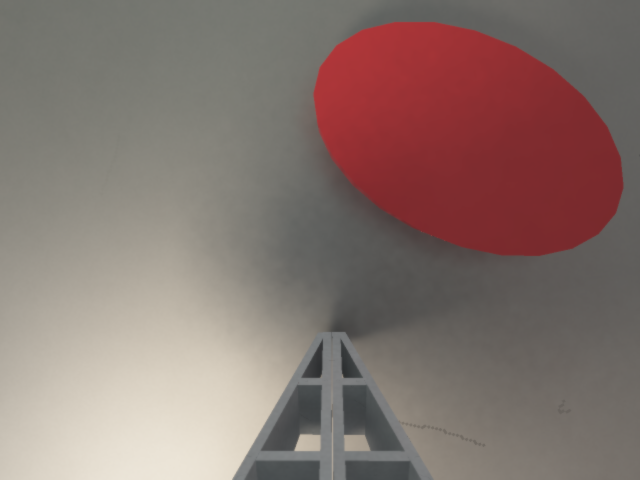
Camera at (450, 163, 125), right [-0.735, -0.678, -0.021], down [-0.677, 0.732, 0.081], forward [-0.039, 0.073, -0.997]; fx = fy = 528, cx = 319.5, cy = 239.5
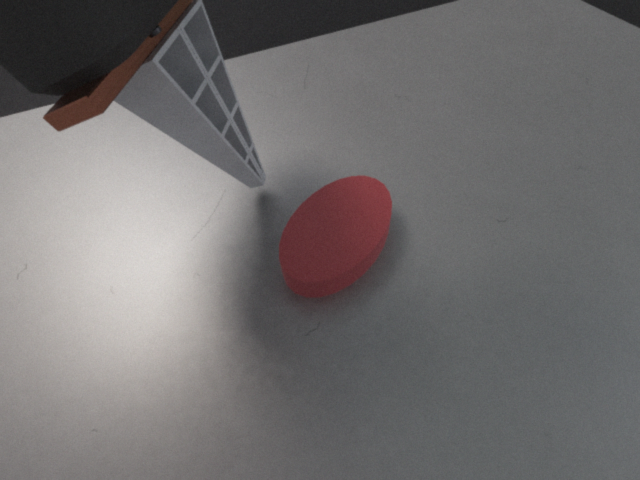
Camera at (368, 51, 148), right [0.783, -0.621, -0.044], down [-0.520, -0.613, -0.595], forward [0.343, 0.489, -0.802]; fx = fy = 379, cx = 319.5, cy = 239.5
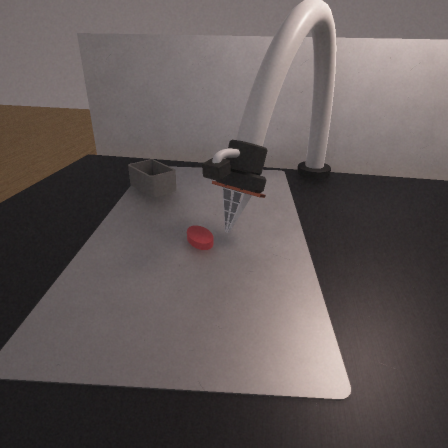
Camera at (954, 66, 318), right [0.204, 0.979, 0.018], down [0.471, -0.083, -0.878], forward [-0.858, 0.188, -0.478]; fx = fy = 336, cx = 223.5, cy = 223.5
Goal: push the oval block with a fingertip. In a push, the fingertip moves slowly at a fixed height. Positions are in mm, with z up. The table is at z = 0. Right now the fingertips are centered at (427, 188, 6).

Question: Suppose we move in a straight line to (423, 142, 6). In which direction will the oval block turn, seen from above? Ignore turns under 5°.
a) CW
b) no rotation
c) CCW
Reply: c
